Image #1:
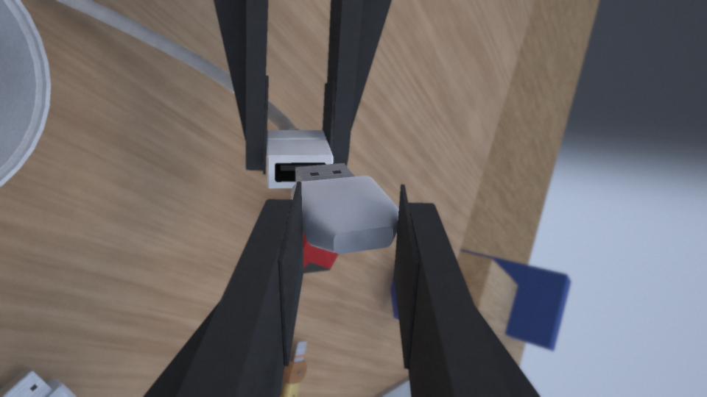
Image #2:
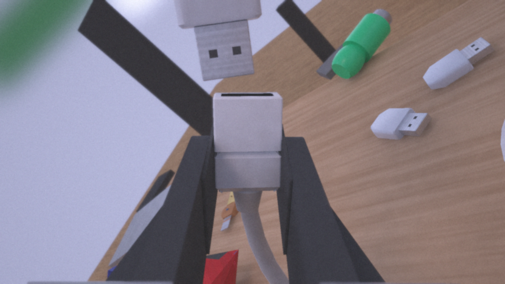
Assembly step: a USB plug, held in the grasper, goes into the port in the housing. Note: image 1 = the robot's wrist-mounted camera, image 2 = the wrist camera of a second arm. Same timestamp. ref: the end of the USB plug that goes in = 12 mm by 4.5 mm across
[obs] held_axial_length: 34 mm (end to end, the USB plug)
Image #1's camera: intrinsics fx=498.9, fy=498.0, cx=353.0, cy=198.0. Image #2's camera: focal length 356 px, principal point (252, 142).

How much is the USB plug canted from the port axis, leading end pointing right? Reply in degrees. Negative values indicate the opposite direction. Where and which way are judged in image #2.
8
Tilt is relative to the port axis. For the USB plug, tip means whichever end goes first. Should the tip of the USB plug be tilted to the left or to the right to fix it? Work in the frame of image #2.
The tip should be tilted to the left.
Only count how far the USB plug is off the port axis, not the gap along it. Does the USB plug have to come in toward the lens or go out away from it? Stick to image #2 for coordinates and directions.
out
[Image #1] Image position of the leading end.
(320, 173)
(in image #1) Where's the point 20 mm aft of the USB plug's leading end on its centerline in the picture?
(342, 208)
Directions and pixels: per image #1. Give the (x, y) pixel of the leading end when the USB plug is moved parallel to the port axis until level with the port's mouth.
(318, 167)
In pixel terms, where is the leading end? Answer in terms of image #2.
(228, 76)
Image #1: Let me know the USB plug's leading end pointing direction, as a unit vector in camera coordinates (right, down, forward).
[-0.29, -0.40, 0.87]
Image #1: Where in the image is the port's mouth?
(300, 172)
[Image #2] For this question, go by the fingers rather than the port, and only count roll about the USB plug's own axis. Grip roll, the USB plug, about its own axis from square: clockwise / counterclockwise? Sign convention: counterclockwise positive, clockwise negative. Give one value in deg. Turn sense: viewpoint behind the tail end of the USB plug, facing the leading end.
0
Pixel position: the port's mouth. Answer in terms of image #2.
(247, 94)
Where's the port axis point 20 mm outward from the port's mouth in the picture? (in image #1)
(306, 205)
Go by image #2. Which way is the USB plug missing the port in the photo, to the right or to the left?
It's missing it to the left.
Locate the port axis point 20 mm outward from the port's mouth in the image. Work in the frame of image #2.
(247, 6)
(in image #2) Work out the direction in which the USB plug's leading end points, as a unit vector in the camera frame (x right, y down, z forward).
[0.13, 0.95, 0.27]
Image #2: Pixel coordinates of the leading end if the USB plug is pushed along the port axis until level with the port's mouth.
(229, 95)
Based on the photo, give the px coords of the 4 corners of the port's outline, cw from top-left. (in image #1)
(274, 162), (326, 162), (325, 181), (274, 182)
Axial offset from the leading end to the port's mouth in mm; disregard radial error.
4 mm
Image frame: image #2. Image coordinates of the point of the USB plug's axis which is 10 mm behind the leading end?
(222, 32)
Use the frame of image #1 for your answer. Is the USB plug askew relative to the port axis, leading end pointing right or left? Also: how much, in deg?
7 degrees left
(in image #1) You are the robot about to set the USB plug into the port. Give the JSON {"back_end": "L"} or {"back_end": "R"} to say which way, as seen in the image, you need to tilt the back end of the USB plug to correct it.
{"back_end": "L"}
